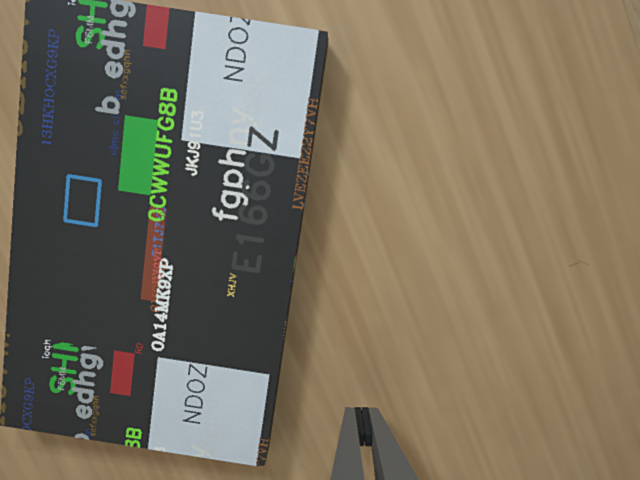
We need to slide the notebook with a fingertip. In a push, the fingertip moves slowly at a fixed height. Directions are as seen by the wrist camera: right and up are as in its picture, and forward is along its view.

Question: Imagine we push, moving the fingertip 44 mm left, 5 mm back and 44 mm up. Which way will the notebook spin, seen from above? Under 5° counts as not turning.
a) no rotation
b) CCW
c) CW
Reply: a

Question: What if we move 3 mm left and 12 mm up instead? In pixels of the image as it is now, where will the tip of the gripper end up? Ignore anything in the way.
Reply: [353, 374]

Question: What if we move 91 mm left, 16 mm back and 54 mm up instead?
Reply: [43, 240]
